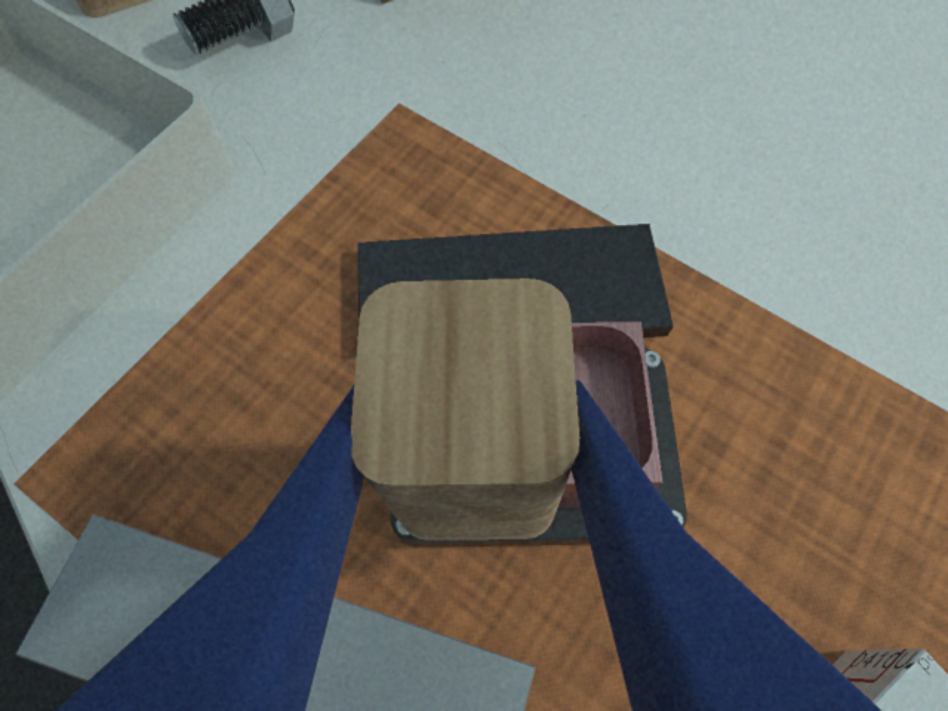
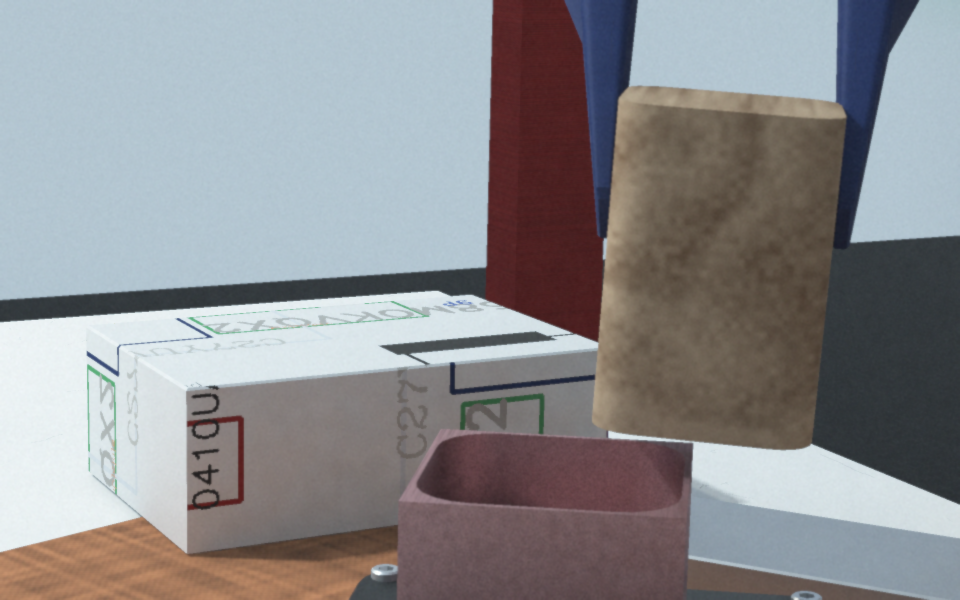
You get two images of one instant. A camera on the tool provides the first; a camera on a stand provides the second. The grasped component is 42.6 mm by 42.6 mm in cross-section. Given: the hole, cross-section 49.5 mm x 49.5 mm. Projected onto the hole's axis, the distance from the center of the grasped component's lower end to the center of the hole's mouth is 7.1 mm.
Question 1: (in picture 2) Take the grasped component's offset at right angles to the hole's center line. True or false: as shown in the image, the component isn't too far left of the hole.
True
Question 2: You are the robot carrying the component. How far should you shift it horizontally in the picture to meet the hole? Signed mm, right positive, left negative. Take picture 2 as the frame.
-28.7 mm
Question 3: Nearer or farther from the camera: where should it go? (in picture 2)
nearer
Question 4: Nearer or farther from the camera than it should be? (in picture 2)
farther
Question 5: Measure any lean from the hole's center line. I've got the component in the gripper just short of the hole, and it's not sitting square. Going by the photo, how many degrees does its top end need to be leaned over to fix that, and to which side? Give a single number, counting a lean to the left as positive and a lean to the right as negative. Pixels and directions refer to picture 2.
3°
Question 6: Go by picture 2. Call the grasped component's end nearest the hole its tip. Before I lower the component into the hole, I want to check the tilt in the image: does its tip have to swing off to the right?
Yes
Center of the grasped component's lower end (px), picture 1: (476, 461)
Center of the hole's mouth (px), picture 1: (566, 399)
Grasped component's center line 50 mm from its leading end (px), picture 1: (467, 399)
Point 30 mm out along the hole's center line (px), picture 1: (581, 358)
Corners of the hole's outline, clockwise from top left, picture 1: (482, 327), (637, 325), (657, 477), (486, 480)
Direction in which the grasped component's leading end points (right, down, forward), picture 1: [0.03, 0.40, 0.91]
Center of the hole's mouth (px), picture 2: (554, 470)
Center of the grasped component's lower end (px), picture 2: (703, 415)
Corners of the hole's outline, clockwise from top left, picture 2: (446, 430), (687, 444), (679, 515), (406, 499)
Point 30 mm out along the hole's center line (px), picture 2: (559, 317)
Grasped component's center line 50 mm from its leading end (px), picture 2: (726, 168)
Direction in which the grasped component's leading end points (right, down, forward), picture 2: [-0.07, 0.98, 0.20]
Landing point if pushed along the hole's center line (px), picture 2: (701, 449)
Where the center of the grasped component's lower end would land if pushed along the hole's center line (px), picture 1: (476, 468)
